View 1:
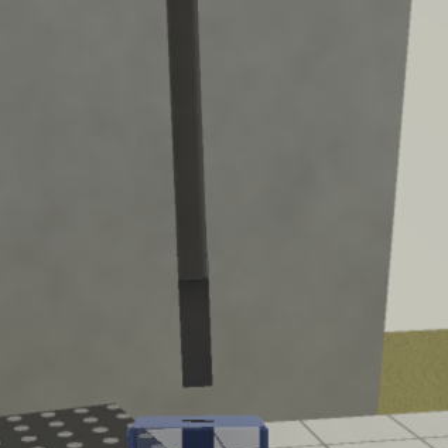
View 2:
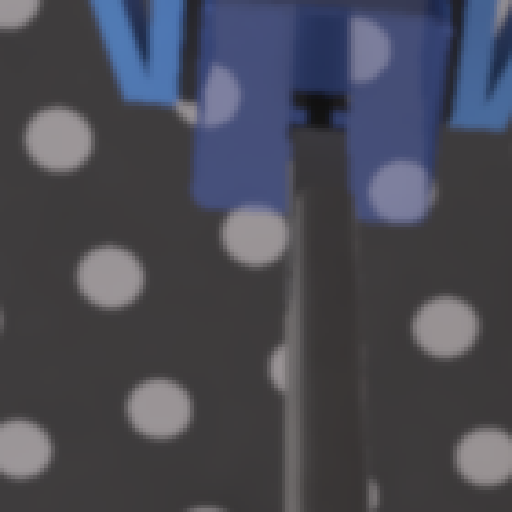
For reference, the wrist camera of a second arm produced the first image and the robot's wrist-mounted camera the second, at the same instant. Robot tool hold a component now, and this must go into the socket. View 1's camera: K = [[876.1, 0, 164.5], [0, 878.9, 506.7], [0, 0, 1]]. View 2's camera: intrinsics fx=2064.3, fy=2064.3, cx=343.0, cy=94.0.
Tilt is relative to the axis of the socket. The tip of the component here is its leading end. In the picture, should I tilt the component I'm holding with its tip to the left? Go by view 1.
Yes

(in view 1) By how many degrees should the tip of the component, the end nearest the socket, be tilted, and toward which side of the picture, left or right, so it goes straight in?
2° to the left

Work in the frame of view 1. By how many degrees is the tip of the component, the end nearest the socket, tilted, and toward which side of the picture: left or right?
2° to the right
